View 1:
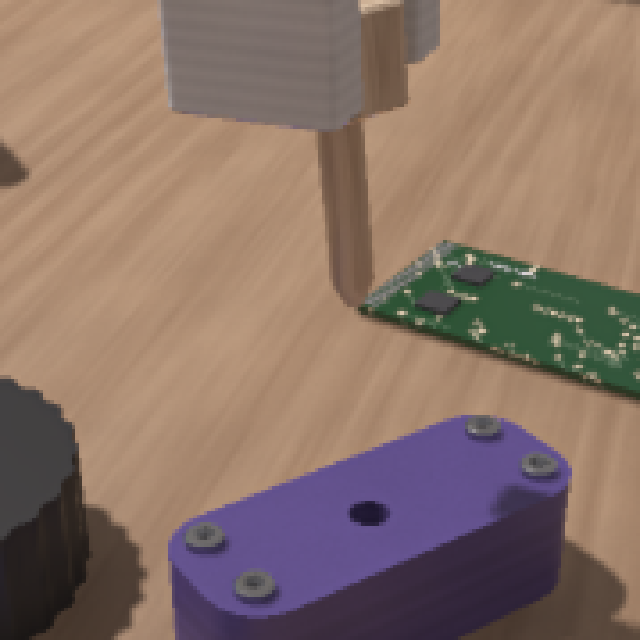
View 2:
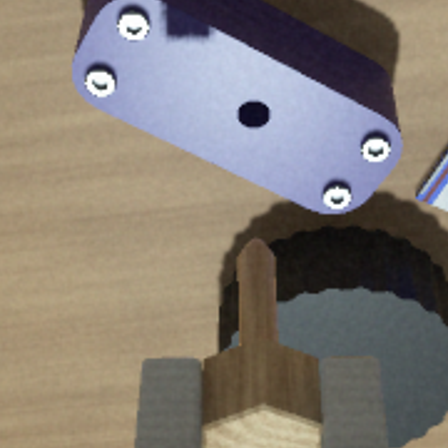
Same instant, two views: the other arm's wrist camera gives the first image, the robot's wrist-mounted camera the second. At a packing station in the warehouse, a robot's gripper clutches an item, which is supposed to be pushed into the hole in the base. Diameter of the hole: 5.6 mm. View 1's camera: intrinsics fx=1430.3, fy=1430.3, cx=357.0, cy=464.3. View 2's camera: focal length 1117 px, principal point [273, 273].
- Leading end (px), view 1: [354, 303]
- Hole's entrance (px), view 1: [369, 513]
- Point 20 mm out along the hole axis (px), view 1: [372, 382]
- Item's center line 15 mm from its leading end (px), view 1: [344, 185]
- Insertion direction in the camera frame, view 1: [-0.01, 0.83, 0.56]
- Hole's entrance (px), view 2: [253, 114]
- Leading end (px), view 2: [255, 243]
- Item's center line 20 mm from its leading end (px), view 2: [259, 347]
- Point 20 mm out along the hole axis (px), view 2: [253, 187]
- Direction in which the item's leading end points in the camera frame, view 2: [-0.03, -0.73, 0.69]
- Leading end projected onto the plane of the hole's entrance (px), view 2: [255, 126]
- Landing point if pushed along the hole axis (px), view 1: [351, 509]
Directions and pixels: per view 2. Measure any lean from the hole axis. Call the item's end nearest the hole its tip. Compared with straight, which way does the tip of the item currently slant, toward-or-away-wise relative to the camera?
Toward the camera
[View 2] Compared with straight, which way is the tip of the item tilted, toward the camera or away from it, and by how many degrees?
Toward the camera, 5°
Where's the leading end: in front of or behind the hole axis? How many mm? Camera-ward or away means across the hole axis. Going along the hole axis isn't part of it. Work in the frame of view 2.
2 mm behind
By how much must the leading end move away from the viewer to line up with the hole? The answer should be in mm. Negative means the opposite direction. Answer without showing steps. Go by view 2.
-2
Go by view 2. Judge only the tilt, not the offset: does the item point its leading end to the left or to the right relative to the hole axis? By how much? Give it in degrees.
1 degree left
